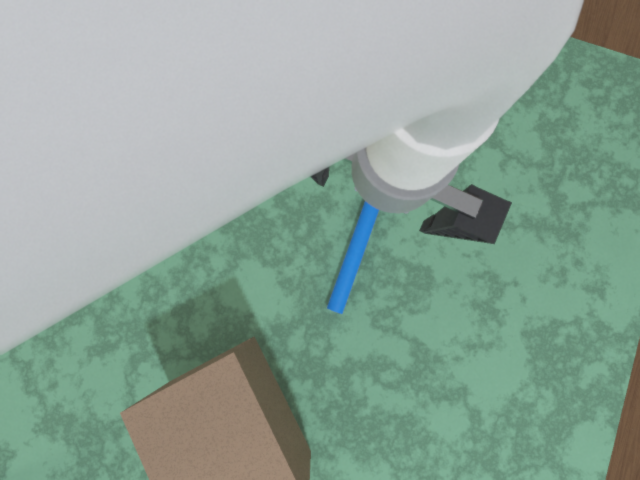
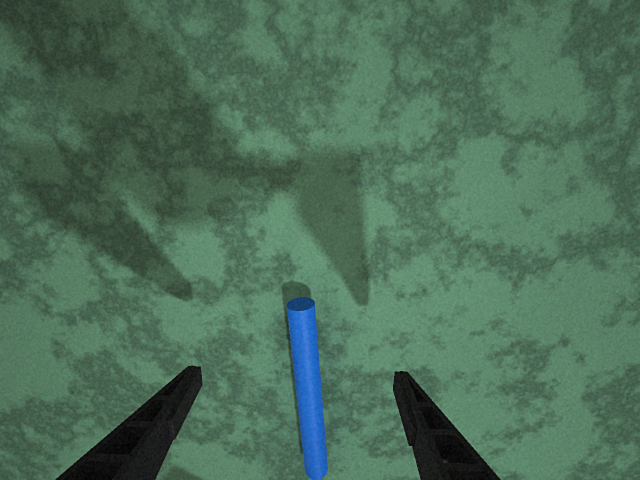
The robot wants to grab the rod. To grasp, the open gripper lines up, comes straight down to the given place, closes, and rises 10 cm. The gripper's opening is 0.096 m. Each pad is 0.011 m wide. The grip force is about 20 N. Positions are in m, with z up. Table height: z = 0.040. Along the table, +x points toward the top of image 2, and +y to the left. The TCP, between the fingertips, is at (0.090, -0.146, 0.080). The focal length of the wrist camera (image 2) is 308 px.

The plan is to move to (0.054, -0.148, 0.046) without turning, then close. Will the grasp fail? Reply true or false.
false

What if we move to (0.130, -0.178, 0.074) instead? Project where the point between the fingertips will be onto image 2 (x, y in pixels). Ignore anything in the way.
(363, 300)
